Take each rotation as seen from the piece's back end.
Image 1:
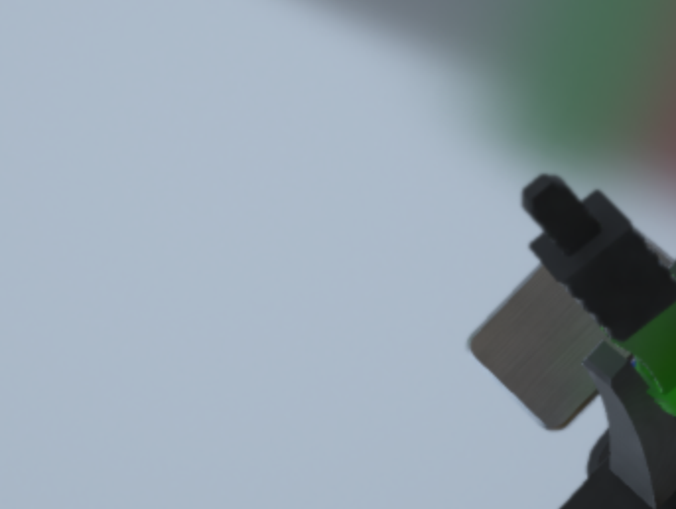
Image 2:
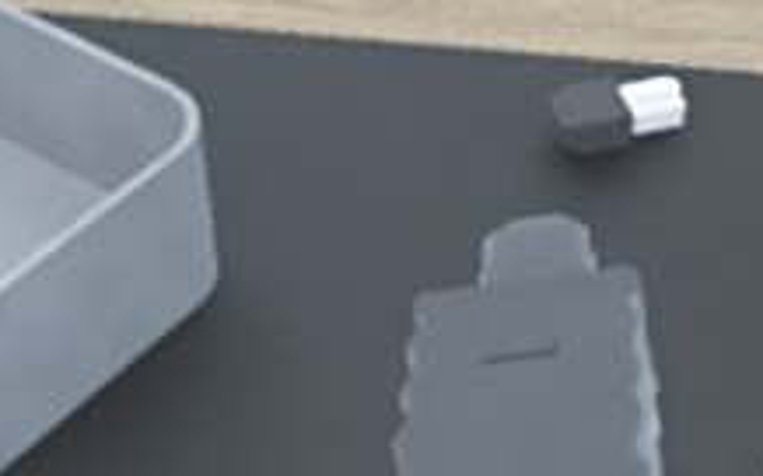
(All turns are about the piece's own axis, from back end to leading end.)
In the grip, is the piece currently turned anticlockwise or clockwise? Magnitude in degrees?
Anticlockwise, 10.7 degrees

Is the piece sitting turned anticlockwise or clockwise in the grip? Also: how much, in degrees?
Anticlockwise, 10.7 degrees
